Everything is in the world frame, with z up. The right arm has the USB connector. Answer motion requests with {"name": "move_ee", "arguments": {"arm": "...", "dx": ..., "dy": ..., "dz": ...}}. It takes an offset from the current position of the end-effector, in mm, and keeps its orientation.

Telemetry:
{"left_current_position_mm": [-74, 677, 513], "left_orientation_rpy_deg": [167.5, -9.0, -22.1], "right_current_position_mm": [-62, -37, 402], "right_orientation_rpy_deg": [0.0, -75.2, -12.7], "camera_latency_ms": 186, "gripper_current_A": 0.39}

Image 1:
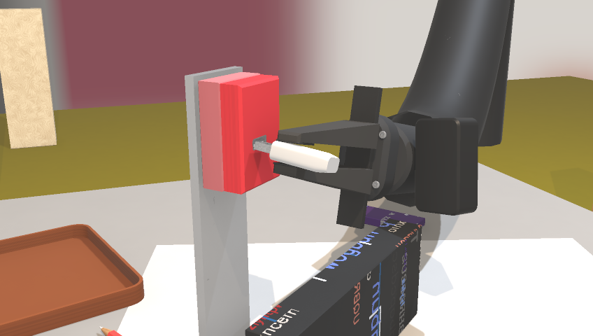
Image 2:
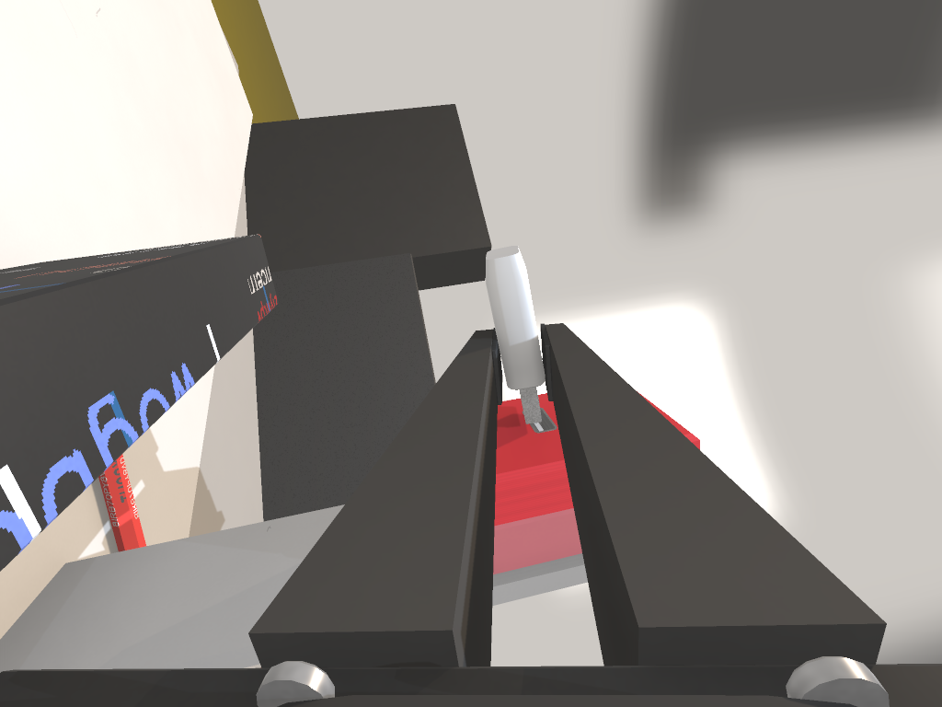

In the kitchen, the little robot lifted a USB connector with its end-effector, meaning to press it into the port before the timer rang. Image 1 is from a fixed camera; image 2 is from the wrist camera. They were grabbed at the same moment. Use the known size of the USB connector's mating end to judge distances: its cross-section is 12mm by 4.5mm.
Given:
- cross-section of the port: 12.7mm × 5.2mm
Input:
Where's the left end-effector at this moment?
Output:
[-74, 677, 513]

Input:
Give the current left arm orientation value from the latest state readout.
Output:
[167.5, -9.0, -22.1]
